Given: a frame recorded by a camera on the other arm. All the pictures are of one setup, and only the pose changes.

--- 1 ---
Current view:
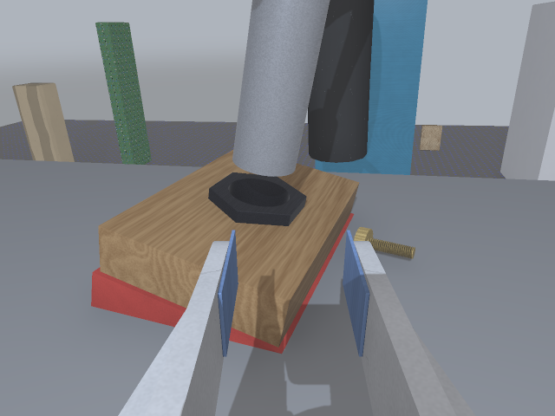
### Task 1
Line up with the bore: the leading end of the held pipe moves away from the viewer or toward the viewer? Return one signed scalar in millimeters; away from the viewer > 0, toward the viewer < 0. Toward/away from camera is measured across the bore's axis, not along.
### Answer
0
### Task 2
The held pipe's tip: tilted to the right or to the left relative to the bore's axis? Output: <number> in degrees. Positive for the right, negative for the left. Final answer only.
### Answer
0
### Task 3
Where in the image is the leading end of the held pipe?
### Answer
(264, 163)
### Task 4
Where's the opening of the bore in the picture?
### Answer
(259, 191)

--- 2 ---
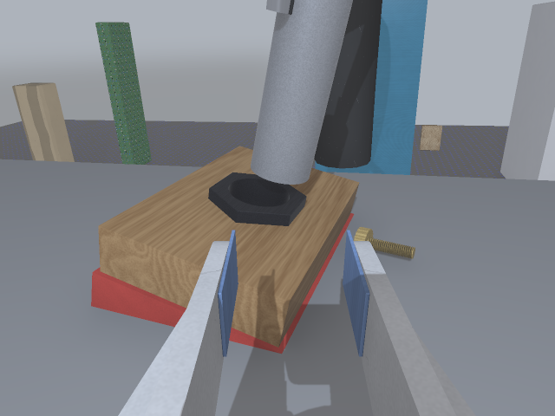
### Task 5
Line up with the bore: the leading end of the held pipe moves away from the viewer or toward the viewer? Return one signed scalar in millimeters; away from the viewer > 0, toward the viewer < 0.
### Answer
-13
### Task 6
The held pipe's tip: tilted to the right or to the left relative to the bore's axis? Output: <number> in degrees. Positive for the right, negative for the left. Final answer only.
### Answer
-1
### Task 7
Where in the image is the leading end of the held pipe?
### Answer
(280, 171)
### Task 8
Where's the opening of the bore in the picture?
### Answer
(259, 191)

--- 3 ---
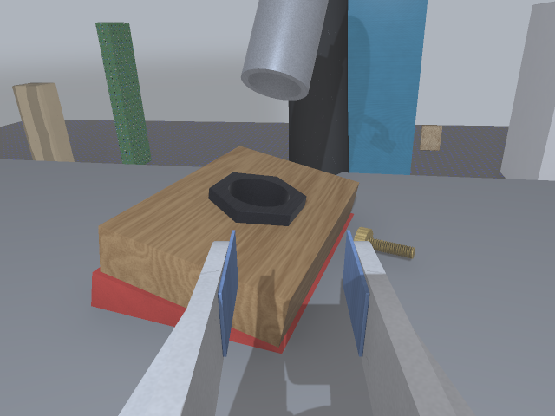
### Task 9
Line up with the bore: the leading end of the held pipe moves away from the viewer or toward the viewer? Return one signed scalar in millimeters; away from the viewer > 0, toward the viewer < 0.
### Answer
-3
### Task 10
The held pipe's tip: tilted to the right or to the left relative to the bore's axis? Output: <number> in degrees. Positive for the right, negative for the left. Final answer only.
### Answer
-3
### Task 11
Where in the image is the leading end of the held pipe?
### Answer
(274, 85)
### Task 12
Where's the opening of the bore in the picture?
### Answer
(259, 191)

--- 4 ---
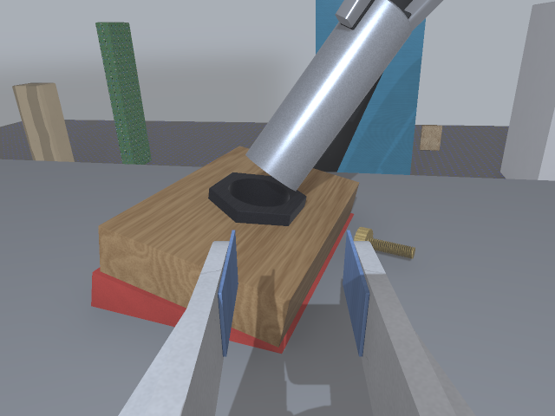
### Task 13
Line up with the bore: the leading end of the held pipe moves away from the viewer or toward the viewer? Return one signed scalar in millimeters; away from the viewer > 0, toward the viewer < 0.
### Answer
-4
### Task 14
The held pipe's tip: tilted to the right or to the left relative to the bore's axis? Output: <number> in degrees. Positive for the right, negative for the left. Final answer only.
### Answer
-26
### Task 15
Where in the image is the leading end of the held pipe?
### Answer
(270, 172)
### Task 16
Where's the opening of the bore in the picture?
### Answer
(259, 191)

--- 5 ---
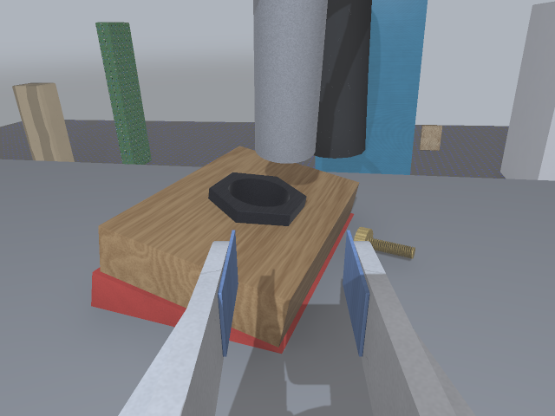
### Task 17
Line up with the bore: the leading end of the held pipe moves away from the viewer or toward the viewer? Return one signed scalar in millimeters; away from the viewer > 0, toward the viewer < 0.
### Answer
-18
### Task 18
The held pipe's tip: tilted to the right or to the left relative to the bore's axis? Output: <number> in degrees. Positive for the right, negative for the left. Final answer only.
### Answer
8
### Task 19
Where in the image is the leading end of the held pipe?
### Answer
(285, 148)
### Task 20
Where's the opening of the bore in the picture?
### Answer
(259, 191)

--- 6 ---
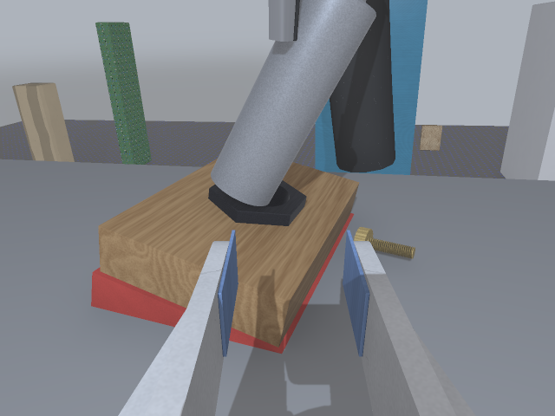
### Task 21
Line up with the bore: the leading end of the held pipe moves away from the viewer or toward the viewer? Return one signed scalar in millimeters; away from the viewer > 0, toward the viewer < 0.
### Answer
12
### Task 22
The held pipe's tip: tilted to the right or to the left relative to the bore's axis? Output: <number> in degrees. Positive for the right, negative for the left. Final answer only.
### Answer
-18
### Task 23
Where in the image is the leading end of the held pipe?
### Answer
(240, 186)
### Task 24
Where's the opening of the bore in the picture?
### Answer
(259, 191)

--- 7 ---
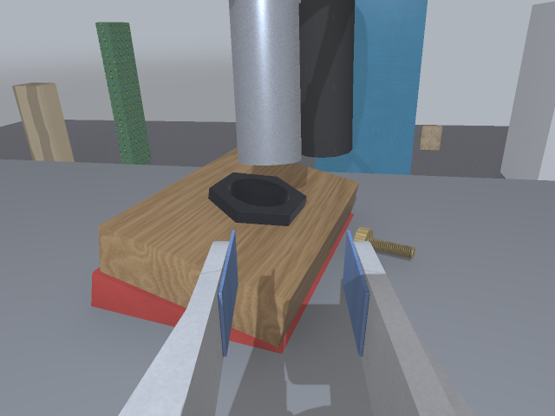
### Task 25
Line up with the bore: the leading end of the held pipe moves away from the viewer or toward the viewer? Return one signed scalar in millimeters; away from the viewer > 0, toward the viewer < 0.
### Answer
-3
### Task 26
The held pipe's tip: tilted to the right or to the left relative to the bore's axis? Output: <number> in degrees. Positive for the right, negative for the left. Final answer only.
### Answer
12
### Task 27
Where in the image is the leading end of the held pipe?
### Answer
(269, 160)
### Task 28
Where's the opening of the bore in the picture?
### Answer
(259, 191)

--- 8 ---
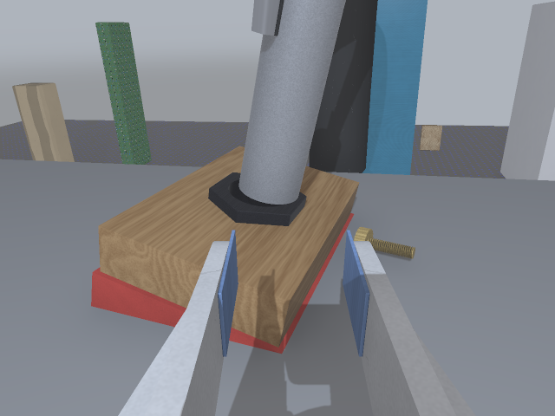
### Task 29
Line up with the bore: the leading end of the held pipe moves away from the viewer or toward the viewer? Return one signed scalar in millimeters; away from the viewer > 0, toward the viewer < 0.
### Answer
-4
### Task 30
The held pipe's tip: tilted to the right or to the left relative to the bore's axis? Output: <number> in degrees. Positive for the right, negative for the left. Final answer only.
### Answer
-1
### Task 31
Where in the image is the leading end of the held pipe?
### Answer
(268, 189)
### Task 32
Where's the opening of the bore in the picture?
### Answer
(259, 191)
